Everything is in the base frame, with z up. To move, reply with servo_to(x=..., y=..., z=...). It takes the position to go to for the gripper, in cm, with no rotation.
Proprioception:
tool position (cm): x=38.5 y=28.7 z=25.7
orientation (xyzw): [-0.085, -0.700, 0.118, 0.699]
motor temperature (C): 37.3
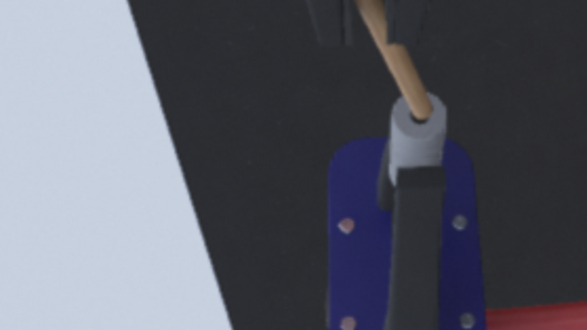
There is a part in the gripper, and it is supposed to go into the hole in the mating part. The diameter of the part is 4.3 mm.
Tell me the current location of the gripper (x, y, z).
x=38.5 y=28.7 z=25.7
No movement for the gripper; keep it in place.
servo_to(x=38.5, y=28.7, z=25.7)
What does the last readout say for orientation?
[-0.085, -0.700, 0.118, 0.699]
